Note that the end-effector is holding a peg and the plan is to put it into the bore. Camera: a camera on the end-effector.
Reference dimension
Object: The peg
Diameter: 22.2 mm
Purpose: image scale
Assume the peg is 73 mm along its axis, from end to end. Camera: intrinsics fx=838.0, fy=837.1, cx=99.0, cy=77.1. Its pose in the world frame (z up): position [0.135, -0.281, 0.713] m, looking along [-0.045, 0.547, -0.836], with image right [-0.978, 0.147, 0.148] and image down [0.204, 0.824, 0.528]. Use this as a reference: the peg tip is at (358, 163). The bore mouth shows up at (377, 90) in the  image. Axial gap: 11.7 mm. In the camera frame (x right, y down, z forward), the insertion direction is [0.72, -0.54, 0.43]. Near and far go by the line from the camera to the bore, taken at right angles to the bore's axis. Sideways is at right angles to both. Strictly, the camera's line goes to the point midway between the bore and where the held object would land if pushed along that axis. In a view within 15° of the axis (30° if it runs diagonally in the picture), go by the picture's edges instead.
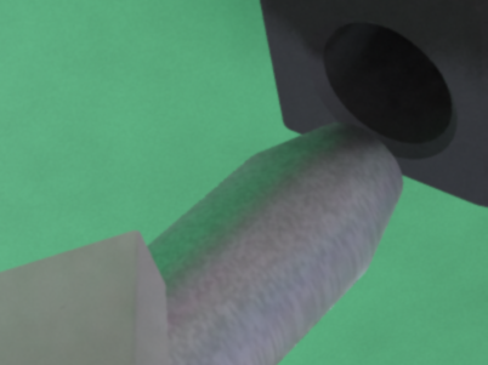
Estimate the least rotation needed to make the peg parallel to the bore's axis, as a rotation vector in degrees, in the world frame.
[-1, -1, 1]
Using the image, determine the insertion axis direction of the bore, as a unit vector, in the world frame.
[-0.83, -0.10, -0.54]
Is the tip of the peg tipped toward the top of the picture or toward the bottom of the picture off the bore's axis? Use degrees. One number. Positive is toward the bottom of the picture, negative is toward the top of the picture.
1.3
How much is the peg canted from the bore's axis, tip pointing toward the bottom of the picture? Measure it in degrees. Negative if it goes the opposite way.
1.3
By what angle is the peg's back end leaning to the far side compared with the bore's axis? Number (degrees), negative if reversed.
-1.0
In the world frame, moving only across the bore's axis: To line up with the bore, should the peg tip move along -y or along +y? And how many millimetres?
4 mm -y
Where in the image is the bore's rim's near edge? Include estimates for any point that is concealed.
(412, 54)
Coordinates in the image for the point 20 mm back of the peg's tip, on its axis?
(273, 244)
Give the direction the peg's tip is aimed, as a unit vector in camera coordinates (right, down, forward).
[0.73, -0.52, 0.44]
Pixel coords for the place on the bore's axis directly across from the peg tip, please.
(332, 133)
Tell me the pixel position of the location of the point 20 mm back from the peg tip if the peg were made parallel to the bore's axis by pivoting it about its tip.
(274, 248)
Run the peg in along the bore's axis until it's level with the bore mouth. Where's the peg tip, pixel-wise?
(402, 119)
